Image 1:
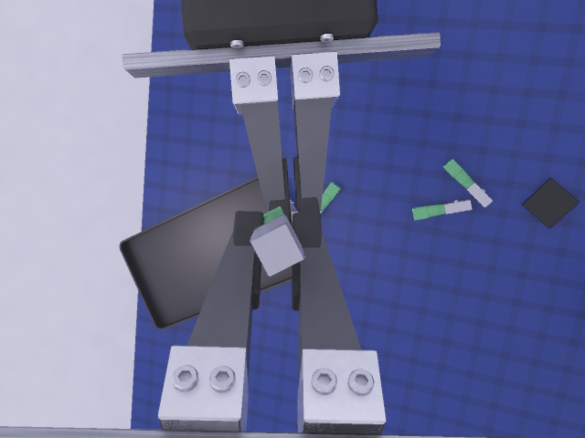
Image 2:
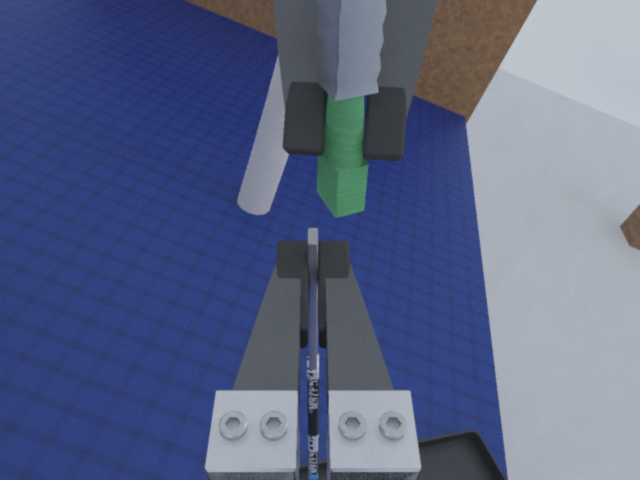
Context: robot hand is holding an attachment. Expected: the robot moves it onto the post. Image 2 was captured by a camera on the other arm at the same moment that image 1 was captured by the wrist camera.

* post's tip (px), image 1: (295, 220)
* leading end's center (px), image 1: (278, 225)
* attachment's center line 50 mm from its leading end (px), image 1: (277, 246)
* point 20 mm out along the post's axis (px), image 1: (298, 225)
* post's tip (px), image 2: (313, 236)
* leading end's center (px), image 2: (339, 201)
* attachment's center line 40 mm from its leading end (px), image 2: (348, 47)
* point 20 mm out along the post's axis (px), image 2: (313, 175)
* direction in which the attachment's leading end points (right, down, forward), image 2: [-0.01, 0.74, 0.67]
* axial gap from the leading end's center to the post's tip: 11.7 mm
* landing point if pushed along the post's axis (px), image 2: (338, 235)
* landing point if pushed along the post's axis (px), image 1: (277, 222)
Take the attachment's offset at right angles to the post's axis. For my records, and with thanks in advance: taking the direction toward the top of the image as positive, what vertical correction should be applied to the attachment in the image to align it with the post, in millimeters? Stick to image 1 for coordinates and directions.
+0.9 mm
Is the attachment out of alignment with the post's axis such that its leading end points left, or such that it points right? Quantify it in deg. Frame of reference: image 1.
right, 1 deg
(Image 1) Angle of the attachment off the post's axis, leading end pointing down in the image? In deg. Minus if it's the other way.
0
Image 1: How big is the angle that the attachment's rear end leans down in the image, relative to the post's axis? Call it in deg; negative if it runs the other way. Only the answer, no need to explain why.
0
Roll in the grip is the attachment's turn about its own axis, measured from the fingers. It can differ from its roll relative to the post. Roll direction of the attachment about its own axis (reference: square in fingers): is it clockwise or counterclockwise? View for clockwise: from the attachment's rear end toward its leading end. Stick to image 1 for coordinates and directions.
counterclockwise
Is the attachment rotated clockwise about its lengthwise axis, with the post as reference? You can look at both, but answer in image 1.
no
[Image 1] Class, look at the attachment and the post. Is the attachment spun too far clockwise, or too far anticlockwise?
anticlockwise
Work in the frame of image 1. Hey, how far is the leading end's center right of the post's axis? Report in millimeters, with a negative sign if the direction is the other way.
-6.8
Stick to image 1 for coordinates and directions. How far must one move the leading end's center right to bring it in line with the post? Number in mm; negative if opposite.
6.8
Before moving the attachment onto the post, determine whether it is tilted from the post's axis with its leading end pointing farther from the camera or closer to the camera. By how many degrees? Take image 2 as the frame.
0 deg
